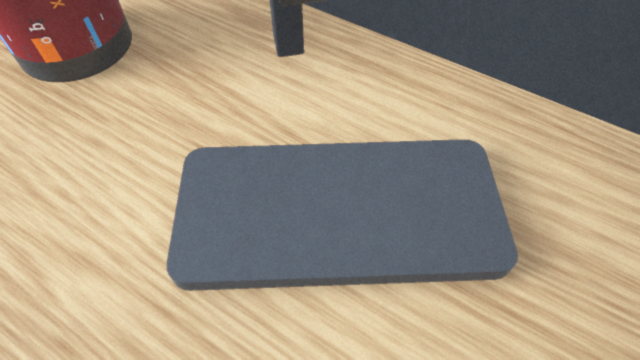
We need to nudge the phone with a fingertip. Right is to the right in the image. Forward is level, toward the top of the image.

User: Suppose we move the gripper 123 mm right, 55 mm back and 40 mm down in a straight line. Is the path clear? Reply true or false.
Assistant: true
